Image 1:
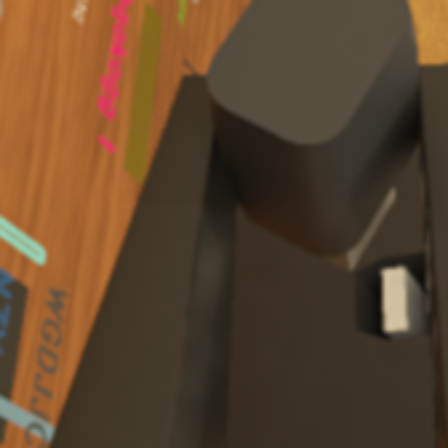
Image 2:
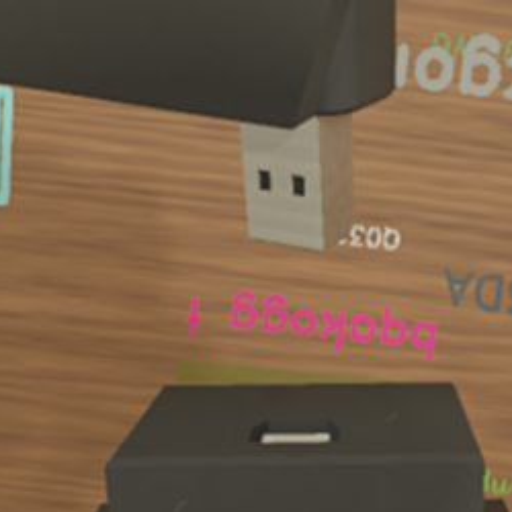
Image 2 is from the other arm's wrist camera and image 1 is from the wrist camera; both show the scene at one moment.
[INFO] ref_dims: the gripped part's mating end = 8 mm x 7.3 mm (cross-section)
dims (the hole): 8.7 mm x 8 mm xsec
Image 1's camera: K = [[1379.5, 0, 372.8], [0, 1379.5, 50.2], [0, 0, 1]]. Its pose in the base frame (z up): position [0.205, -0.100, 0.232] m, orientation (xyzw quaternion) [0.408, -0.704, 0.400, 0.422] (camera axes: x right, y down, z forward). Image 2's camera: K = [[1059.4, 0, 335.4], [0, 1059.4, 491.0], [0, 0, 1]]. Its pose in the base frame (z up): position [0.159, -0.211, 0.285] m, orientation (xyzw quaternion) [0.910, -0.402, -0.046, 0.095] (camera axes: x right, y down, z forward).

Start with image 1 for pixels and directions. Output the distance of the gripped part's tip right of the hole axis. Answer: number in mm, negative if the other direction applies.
0
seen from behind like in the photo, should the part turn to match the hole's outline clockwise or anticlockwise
anticlockwise
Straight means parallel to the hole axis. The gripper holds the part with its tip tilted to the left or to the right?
The tip is tilted to the left.
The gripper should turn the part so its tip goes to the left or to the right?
So the tip goes to the right.
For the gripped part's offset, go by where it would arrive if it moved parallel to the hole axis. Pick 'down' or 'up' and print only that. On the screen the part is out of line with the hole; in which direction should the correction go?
down
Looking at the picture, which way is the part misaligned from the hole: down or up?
Up
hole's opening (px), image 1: (392, 296)
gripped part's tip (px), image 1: (337, 217)
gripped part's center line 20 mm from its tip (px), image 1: (322, 125)
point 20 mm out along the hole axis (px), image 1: (332, 229)
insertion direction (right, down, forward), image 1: [0.28, 0.45, 0.85]
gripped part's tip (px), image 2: (308, 234)
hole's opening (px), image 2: (295, 430)
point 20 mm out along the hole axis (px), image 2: (289, 218)
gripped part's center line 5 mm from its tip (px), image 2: (305, 179)
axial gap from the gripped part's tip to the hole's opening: 19 mm
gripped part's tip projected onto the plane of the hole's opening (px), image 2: (313, 429)
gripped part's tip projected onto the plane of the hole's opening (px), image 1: (392, 280)
